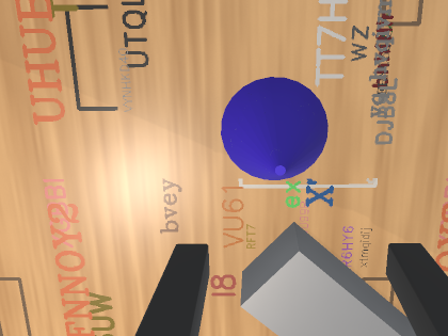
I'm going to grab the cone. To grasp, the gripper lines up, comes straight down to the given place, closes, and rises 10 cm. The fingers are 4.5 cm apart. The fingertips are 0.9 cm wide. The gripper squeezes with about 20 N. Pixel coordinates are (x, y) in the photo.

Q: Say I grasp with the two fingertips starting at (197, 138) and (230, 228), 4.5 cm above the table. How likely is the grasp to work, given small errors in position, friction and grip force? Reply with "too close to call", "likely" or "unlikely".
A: unlikely
